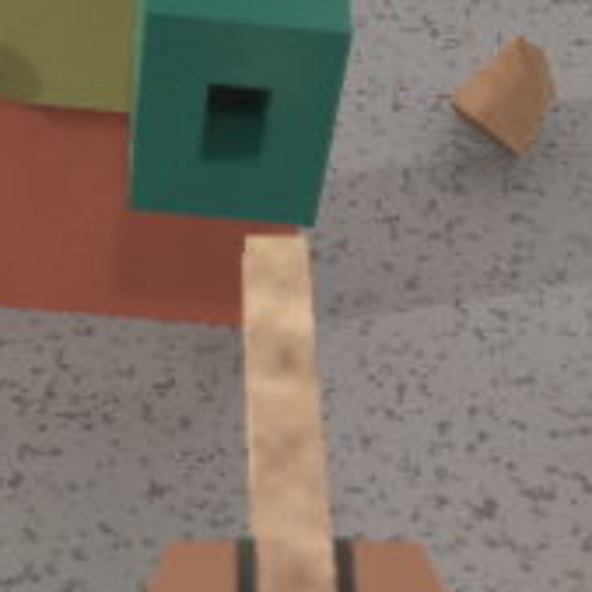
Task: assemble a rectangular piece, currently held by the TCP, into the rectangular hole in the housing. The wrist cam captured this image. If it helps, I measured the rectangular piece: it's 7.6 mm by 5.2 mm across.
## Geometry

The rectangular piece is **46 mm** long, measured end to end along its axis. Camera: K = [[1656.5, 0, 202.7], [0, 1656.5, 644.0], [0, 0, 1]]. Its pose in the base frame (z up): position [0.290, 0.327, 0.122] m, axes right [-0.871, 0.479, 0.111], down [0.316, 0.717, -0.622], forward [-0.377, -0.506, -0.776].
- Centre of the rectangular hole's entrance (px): [234, 126]
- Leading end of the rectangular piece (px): [273, 272]
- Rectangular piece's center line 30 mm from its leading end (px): [287, 507]
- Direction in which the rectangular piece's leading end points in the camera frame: [-0.01, -0.73, 0.68]
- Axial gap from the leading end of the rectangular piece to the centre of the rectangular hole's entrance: 9.6 mm
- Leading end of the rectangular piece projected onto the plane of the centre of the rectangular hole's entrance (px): [270, 204]
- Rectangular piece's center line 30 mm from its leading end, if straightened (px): [284, 528]
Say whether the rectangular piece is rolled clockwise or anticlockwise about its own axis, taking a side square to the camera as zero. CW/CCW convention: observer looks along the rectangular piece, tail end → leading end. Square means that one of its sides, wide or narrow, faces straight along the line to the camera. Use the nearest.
Clockwise
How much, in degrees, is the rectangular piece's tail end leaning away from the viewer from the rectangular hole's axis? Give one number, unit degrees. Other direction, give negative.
-4
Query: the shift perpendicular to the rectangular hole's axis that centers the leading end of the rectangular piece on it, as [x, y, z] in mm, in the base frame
[3.7, -2.0, 7.6]
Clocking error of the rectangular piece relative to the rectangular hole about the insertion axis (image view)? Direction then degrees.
CCW 6 deg
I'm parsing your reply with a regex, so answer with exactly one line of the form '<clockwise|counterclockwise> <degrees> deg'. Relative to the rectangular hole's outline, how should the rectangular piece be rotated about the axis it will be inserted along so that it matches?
clockwise 6 deg
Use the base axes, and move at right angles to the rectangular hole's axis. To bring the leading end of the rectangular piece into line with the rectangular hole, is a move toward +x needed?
Yes
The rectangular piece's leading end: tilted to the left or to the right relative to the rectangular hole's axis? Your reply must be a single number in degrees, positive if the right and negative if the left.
0
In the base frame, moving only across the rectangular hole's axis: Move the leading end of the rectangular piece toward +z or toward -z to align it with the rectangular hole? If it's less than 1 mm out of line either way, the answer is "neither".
+z
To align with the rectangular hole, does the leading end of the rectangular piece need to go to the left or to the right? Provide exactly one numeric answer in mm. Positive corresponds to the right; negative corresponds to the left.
-2.9
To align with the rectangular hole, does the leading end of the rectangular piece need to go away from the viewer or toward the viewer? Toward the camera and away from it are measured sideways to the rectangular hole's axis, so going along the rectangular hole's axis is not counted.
Toward
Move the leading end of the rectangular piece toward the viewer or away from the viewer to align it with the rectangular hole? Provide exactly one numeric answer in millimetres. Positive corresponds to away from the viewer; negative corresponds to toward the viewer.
-8.2
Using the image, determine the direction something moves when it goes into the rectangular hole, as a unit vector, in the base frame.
[-0.48, -0.88, 0.00]
